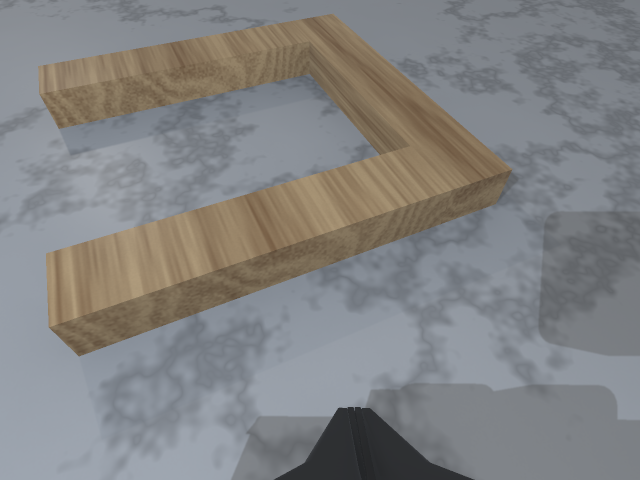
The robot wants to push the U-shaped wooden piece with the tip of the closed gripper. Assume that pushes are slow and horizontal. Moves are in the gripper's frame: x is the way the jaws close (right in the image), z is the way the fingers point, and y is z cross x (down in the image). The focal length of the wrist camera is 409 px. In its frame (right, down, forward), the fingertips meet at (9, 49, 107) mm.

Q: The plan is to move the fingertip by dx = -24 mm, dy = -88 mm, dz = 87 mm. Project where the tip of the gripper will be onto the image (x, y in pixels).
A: (289, 138)

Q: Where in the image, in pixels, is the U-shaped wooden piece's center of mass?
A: (280, 121)

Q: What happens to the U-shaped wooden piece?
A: It slides along with almost no turn.
